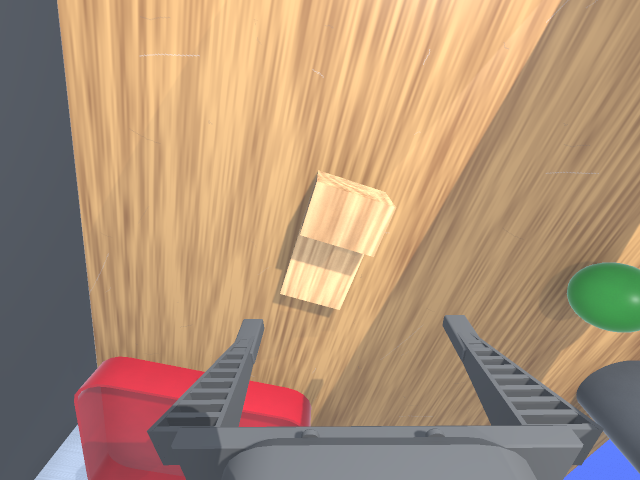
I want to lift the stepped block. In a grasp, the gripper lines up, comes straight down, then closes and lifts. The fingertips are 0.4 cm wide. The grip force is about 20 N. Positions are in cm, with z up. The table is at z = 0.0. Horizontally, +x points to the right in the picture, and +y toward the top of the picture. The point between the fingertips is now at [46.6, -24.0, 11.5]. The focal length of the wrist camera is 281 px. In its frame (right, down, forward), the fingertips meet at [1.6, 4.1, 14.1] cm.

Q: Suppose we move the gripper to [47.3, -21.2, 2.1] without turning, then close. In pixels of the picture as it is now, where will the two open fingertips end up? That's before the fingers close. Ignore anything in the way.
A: [294, 210] and [411, 206]

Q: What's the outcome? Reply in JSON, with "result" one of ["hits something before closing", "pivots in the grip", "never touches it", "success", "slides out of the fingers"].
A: {"result": "success"}
